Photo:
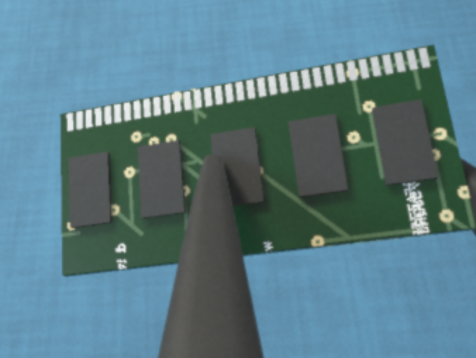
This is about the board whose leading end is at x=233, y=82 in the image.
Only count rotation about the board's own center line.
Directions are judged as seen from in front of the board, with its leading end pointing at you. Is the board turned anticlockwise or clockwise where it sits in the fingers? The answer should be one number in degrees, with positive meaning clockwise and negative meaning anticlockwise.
17.7
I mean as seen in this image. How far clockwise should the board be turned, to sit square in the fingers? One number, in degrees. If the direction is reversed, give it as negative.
17.7
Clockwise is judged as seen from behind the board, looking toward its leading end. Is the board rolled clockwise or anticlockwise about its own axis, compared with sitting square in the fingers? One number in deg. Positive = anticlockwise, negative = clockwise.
17.7
